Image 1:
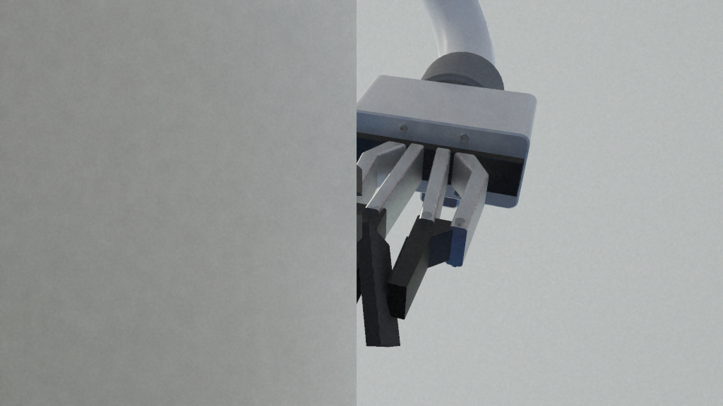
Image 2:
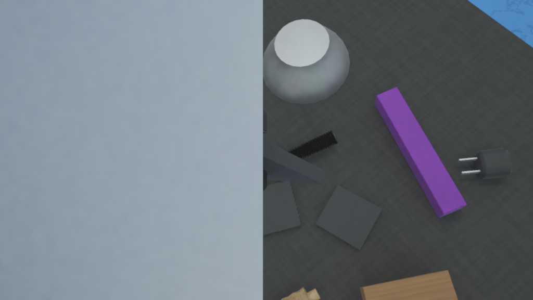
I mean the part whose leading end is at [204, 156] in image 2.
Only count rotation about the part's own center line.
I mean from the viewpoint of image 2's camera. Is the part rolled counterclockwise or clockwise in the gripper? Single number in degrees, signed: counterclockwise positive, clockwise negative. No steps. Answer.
-20
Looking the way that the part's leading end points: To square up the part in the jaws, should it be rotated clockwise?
no
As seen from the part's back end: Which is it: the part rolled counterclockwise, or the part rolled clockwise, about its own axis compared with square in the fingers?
clockwise
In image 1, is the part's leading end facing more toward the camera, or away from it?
toward
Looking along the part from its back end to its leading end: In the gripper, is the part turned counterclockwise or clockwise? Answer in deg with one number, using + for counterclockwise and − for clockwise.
-20
